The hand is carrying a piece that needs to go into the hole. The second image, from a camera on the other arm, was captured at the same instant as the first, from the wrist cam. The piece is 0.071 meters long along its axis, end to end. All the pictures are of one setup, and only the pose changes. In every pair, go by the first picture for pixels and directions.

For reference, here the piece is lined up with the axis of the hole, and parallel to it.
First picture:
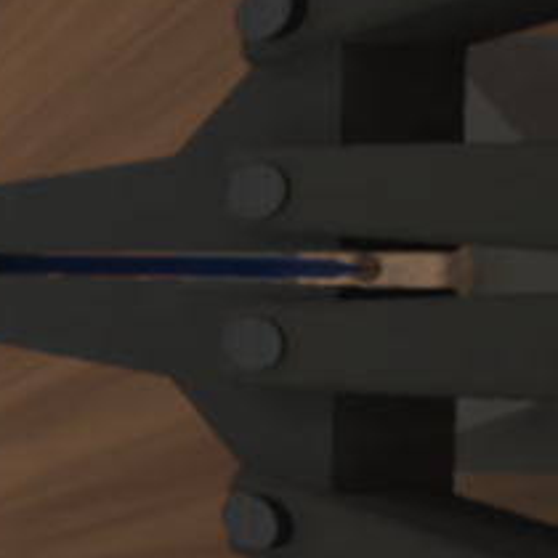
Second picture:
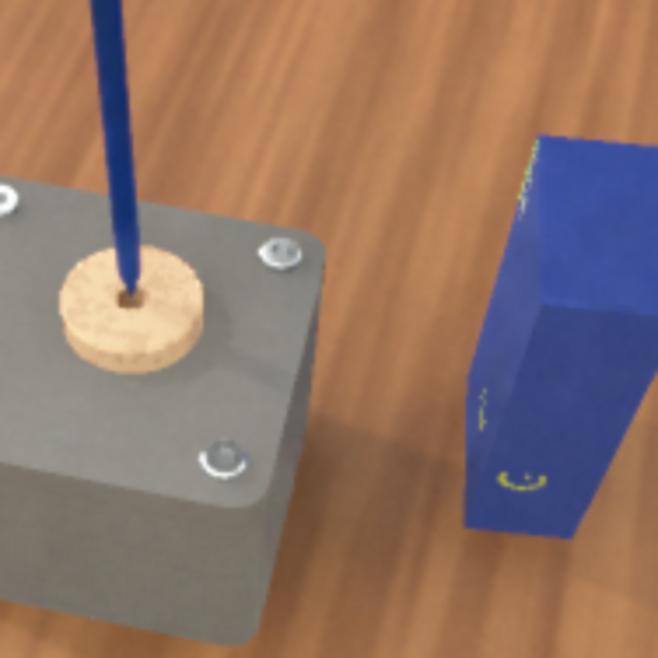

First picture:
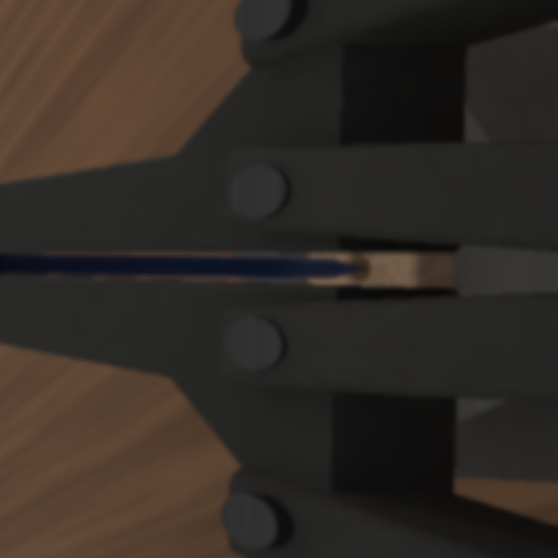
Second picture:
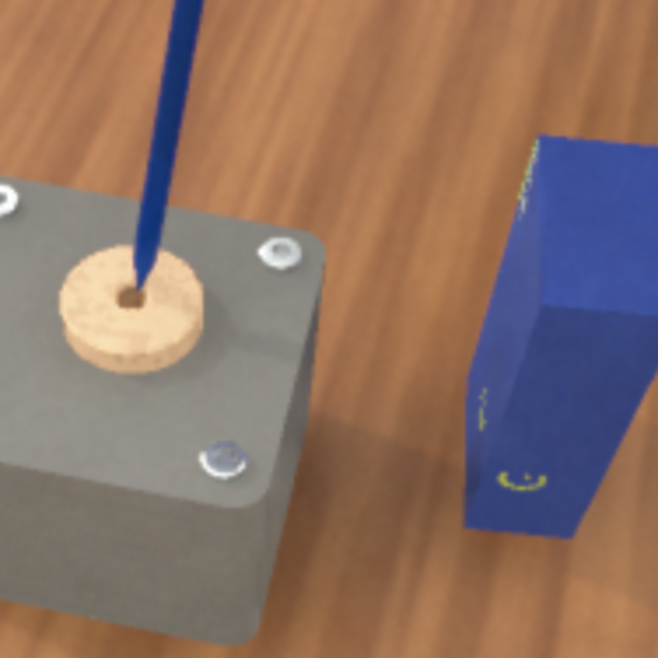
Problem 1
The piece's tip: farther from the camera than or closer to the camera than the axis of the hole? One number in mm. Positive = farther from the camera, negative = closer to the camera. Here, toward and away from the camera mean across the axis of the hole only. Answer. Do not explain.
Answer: -1
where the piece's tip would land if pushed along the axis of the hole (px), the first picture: [364, 269]

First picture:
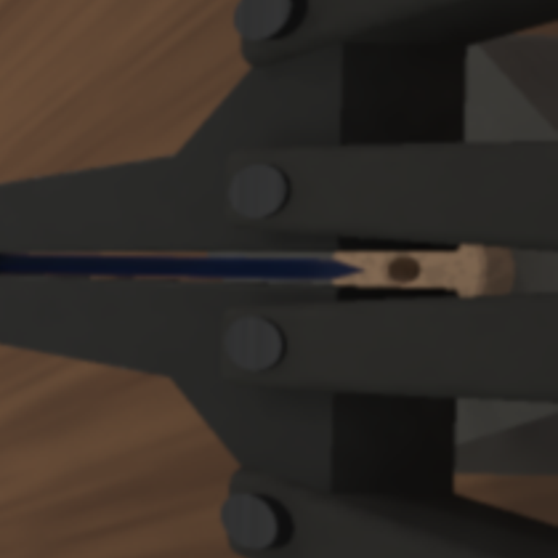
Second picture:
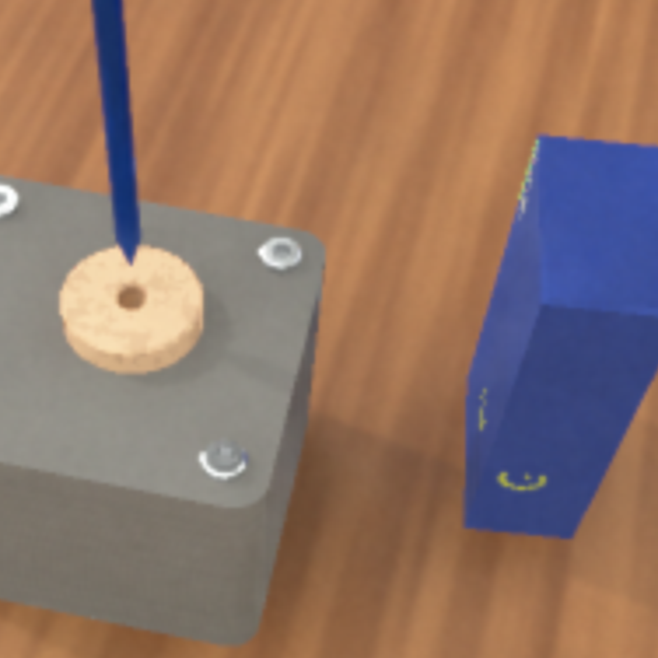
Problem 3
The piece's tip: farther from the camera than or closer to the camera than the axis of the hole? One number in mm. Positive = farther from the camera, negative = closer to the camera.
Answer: 0
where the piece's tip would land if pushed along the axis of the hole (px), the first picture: [402, 270]

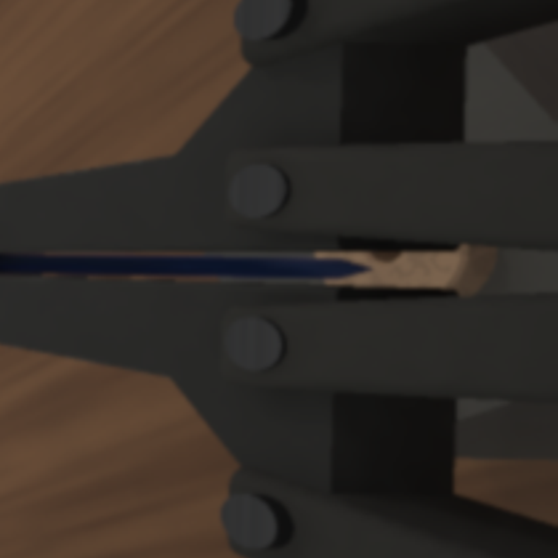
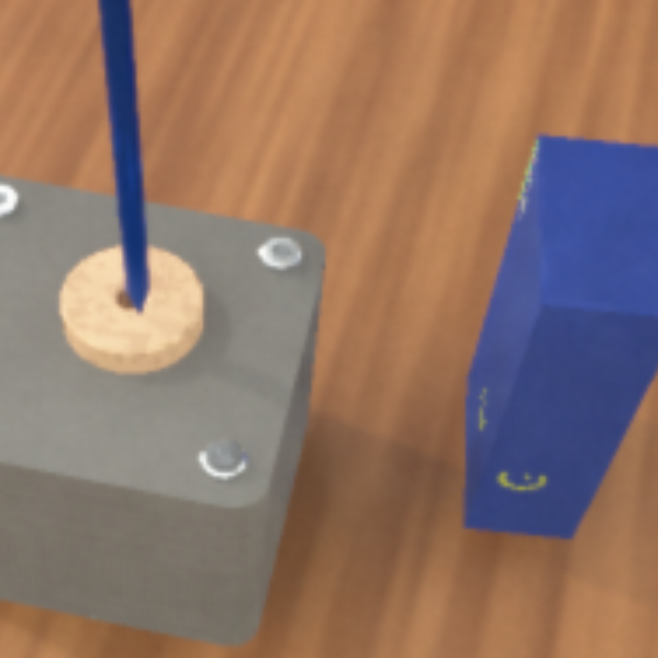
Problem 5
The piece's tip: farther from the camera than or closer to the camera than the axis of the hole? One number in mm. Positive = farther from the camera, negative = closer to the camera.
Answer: 1
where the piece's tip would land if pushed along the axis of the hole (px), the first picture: [372, 269]
